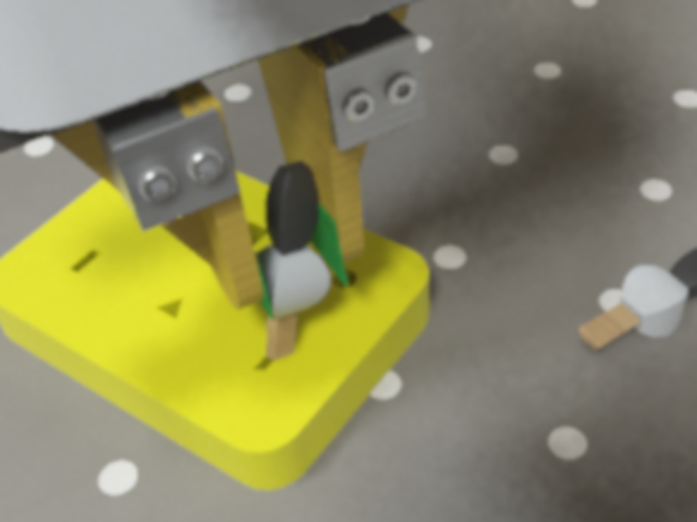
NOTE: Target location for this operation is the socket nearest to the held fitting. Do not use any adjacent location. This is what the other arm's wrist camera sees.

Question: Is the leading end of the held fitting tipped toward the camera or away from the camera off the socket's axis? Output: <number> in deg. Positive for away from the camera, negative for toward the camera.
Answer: -11

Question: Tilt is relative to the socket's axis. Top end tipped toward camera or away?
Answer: away

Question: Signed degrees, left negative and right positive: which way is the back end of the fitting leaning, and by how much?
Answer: +12°

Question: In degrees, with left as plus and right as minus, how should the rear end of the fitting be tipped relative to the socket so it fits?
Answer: +12°

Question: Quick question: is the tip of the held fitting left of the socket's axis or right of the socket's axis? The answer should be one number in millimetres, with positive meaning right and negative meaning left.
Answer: 3.2

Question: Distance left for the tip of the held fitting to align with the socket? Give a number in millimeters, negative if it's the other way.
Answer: 3.2

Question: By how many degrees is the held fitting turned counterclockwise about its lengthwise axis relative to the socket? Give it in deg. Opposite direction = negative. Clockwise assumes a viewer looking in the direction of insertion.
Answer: -20

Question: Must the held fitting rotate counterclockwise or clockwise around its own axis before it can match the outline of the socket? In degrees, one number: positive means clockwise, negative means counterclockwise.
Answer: -20
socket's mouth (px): (267, 360)
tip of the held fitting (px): (282, 354)
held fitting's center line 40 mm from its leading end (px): (293, 189)
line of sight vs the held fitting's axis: 51°
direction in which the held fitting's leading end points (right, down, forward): [-0.11, 0.84, 0.53]
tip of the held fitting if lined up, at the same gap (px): (267, 357)
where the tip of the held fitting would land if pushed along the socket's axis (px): (282, 357)
